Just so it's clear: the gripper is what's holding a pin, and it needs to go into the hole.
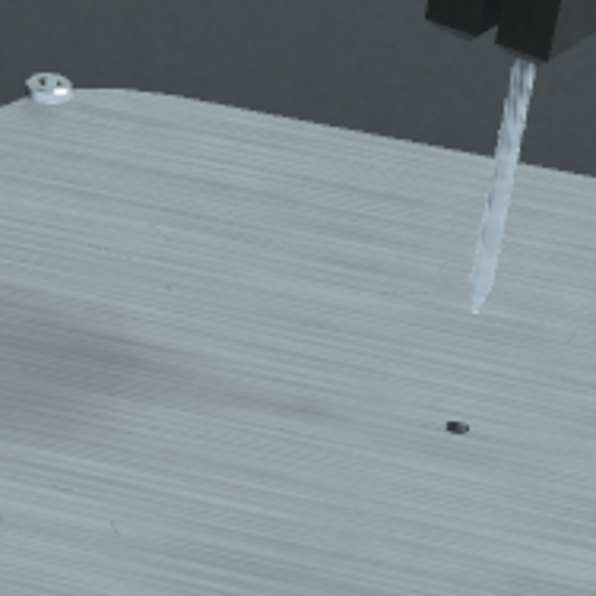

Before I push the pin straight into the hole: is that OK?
Yes. It's lined up and straight, so slide it straight in.
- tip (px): (475, 313)
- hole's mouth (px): (457, 427)
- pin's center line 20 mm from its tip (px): (516, 107)
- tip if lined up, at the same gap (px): (480, 312)
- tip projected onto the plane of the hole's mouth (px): (452, 429)
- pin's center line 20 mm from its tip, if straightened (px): (516, 107)
